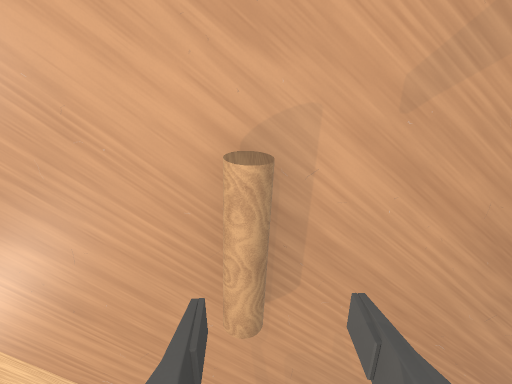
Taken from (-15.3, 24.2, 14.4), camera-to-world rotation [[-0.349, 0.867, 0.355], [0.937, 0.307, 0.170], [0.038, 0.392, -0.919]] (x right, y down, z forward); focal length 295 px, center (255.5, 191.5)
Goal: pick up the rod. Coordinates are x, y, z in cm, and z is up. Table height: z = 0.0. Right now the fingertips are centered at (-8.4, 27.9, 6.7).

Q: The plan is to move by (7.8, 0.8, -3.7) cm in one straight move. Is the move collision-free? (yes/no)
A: yes

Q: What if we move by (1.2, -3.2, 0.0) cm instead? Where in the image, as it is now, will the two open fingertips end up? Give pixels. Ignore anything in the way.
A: (105, 318) and (250, 313)

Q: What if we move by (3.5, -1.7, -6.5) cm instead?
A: (173, 263) and (258, 260)

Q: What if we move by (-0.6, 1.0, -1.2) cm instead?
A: (238, 284) and (366, 280)
